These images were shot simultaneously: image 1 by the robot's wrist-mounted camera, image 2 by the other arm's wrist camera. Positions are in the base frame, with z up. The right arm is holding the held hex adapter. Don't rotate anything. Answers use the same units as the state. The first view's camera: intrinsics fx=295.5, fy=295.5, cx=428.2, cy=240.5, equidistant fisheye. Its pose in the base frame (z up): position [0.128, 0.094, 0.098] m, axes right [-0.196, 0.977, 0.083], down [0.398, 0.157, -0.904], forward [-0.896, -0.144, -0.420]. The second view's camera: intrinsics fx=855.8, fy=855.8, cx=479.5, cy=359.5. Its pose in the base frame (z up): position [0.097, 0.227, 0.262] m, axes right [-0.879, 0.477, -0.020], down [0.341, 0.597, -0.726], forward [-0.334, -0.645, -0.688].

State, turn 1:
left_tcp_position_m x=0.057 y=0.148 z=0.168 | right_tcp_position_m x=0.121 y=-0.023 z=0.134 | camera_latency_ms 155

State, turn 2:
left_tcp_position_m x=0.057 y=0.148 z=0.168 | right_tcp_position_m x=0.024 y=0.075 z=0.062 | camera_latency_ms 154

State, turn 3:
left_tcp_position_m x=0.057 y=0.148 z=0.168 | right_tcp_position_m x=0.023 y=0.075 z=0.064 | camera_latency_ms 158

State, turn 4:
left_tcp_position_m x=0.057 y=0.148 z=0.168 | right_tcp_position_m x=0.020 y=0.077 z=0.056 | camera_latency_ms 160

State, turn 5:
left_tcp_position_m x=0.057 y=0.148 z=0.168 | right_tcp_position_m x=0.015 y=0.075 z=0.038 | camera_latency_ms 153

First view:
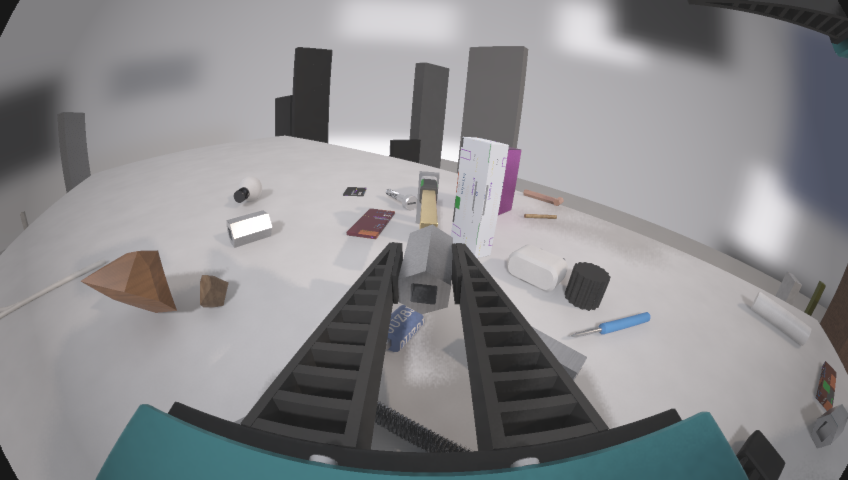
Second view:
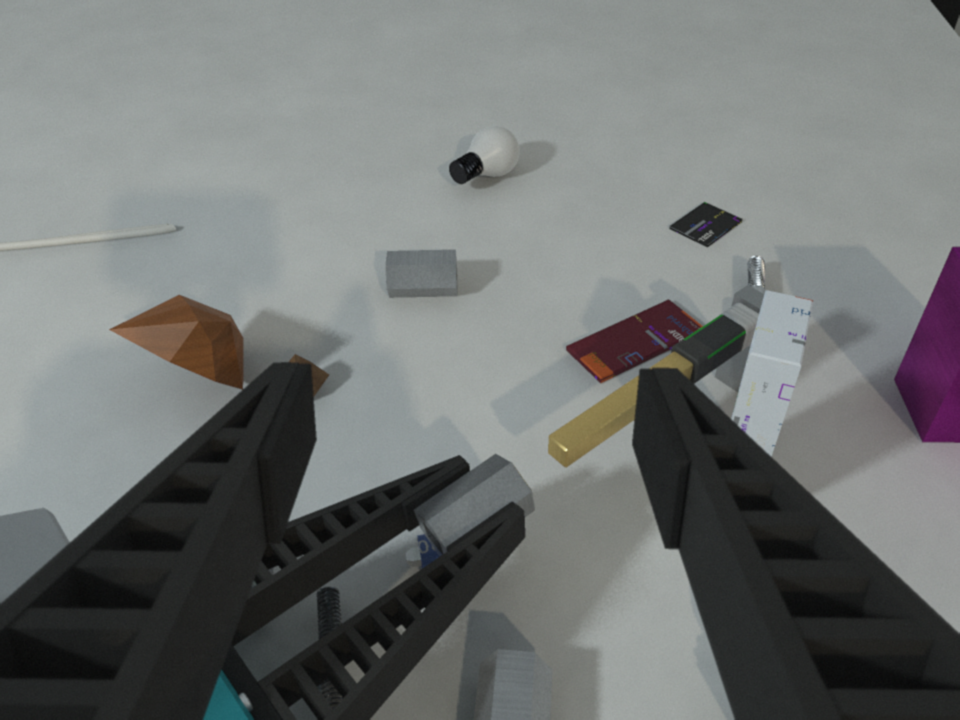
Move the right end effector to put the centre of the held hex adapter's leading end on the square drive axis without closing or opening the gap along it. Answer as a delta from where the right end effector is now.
x=0.000 y=-0.001 z=-0.001

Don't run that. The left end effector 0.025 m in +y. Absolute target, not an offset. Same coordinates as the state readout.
x=0.057 y=0.173 z=0.168
